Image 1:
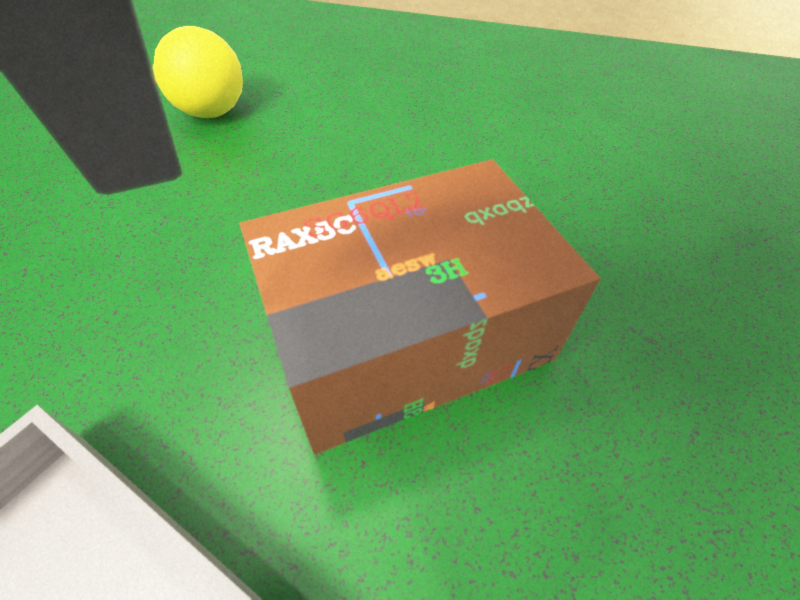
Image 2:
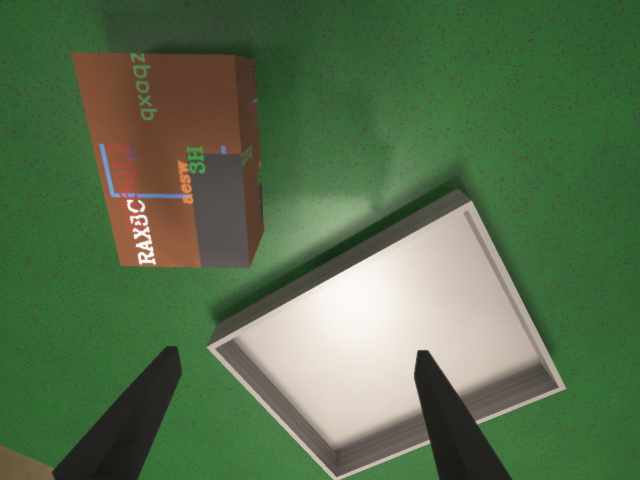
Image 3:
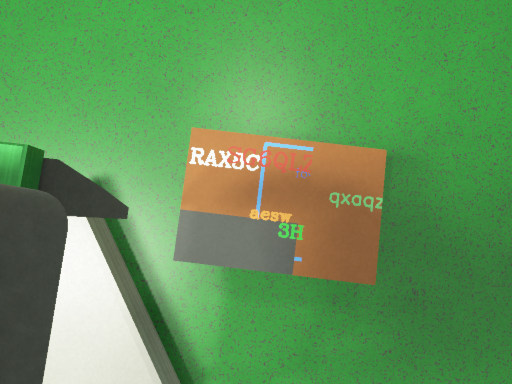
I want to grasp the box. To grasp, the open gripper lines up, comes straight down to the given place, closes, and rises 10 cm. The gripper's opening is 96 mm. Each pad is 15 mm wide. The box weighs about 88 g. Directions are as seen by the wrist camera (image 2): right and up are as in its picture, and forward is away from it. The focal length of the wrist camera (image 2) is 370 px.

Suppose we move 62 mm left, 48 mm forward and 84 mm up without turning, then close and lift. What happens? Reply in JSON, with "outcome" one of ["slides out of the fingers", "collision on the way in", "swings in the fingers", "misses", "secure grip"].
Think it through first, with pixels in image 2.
Open fingertips: [99, 174] and [277, 177]
Their height above the table: 29 mm
Way in: clear.
The fingers overlap it by 22 mm from their tips.
Width at the pads: 68 mm
Once gripped, the pads press on it head-on.
Weight: about 88 g
Center of mass: [188, 161], 7 mm horizontally from the middle of where it's gripped
The pads can hold that.
Answer: {"outcome": "secure grip"}

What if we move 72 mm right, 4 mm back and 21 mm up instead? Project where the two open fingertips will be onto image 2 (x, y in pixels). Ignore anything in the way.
[357, 309] and [599, 313]
